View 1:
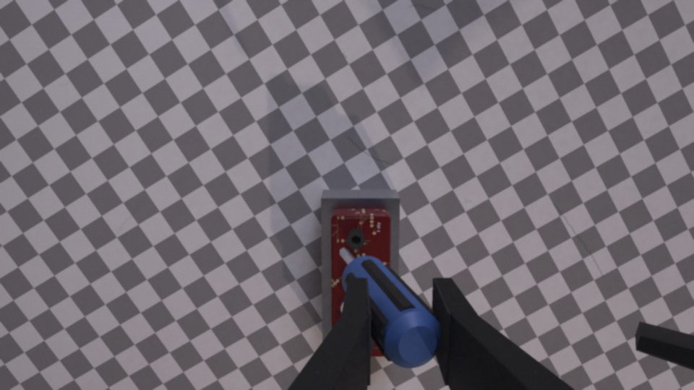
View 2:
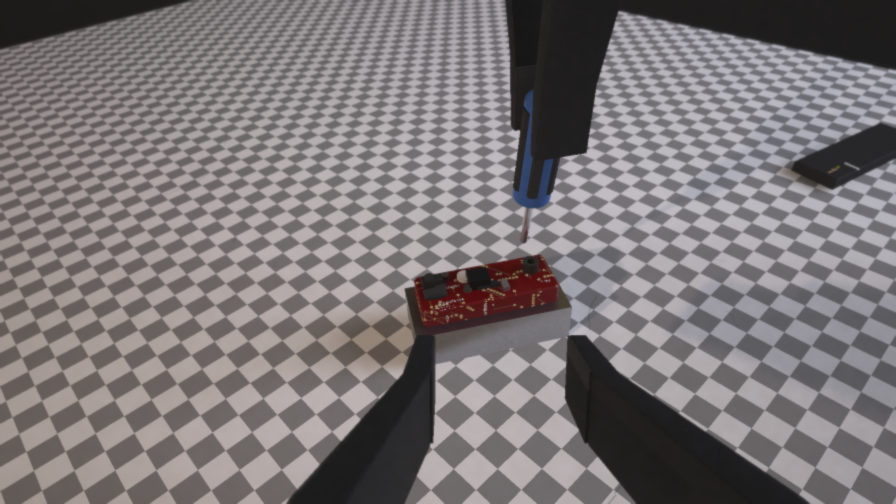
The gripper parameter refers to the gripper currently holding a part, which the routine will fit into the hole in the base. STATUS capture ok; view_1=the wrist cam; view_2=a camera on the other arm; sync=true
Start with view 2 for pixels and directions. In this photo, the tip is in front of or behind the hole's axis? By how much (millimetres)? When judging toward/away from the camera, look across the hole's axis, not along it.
behind, 4.2 mm
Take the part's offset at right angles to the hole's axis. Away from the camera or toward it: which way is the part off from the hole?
away
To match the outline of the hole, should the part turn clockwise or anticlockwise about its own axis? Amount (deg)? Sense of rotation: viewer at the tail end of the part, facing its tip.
Unclear from this view: probably between 4° clockwise and 23° anticlockwise. A closer look or another angle would help.
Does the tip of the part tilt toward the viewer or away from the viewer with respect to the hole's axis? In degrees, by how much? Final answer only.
away, 13°
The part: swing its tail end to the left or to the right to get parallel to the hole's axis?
left
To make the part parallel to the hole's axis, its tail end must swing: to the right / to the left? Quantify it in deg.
left, 5°
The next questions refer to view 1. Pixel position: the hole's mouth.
[355, 240]
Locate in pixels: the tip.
[343, 251]
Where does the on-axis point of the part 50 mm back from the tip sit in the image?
[378, 294]
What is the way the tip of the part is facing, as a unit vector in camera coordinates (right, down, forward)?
[-0.24, -0.19, 0.95]
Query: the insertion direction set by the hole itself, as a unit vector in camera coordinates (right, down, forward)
[0.00, -0.20, 0.98]
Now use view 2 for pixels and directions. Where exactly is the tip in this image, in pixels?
[523, 241]
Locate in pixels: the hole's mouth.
[530, 260]
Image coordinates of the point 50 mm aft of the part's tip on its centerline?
[536, 167]
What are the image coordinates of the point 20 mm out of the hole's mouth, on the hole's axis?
[532, 228]
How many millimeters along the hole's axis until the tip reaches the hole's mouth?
9.1 mm
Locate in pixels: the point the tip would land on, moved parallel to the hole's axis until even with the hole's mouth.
[522, 255]
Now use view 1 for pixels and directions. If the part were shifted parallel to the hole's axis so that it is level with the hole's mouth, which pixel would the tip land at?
[343, 245]
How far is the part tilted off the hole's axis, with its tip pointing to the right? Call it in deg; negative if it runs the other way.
-14
